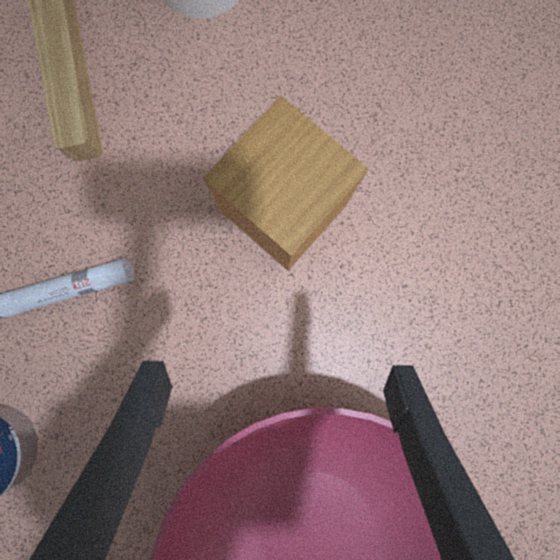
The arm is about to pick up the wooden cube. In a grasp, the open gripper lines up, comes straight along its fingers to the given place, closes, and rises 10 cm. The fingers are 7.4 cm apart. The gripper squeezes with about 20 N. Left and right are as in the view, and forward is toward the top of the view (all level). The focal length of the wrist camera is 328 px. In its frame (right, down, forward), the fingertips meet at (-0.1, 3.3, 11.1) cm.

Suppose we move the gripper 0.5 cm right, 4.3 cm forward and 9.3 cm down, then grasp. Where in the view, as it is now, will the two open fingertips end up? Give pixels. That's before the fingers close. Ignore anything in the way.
(228, 277) and (345, 279)

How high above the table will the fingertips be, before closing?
2.4 cm

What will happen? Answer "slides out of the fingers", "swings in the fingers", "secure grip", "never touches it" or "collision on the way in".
never touches it

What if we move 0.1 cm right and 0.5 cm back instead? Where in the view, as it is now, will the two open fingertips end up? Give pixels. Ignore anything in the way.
(170, 388) and (389, 392)

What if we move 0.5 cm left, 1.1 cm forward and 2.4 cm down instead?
(176, 336) and (355, 339)
